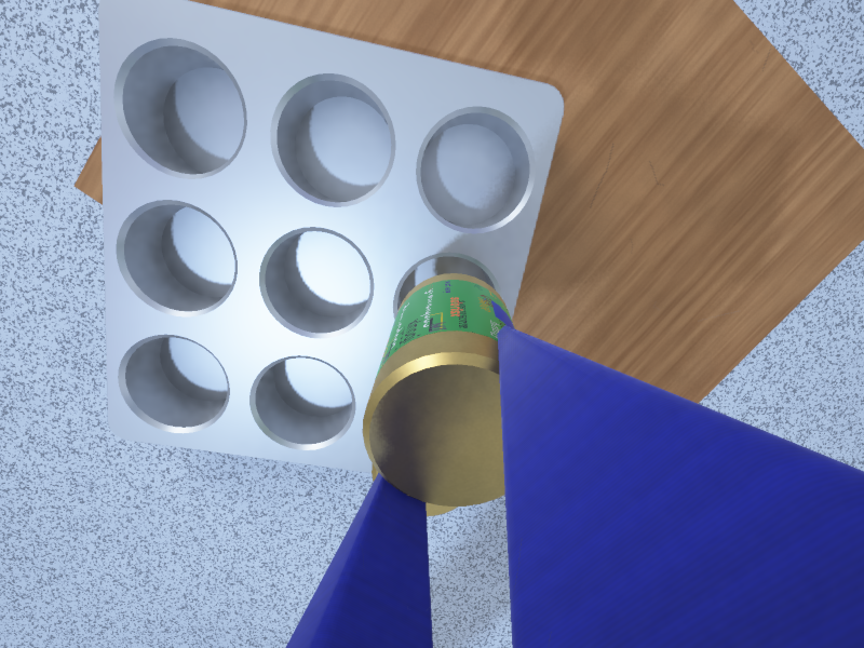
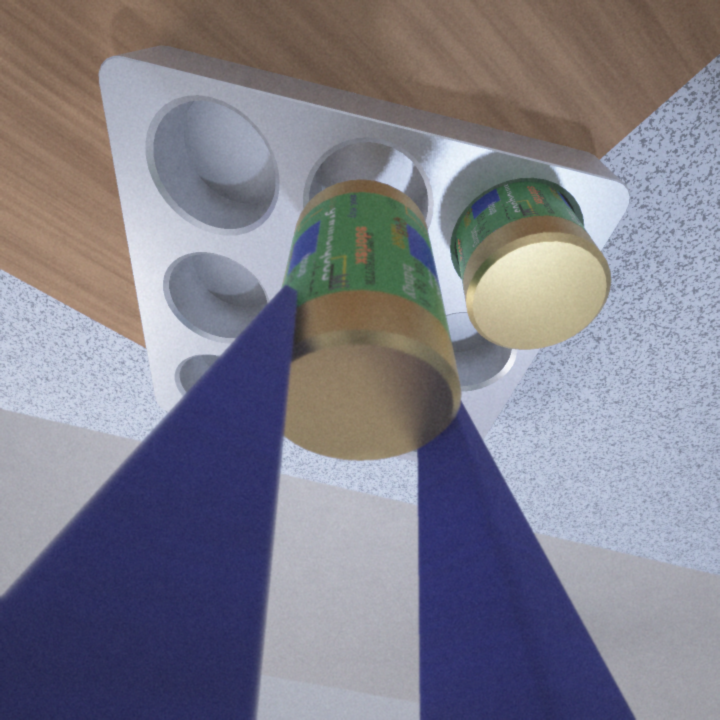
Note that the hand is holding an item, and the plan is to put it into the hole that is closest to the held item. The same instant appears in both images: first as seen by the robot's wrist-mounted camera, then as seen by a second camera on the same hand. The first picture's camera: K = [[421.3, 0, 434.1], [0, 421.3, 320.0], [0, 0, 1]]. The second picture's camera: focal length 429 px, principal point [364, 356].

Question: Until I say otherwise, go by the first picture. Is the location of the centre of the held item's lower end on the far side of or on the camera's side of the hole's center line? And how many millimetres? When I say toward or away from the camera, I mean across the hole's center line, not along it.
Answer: Far side, 0.2 mm
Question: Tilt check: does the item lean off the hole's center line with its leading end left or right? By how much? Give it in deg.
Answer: Right, 6 degrees
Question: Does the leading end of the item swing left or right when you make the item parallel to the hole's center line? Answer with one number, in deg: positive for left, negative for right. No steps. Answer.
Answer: 6
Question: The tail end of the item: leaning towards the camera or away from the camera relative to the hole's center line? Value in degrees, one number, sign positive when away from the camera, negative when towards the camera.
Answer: 4
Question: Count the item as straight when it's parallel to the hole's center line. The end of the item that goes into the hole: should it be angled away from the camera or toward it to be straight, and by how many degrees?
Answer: Away from the camera, 4°
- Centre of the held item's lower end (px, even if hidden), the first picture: [452, 327]
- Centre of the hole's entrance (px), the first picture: [448, 307]
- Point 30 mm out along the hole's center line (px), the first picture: [454, 327]
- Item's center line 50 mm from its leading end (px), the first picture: [453, 394]
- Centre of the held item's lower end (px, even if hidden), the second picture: [361, 243]
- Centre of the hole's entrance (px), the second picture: [367, 208]
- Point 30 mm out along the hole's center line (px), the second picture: [360, 243]
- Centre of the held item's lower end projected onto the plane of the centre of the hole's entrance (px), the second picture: [368, 209]
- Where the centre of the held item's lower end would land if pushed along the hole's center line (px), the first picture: [447, 308]
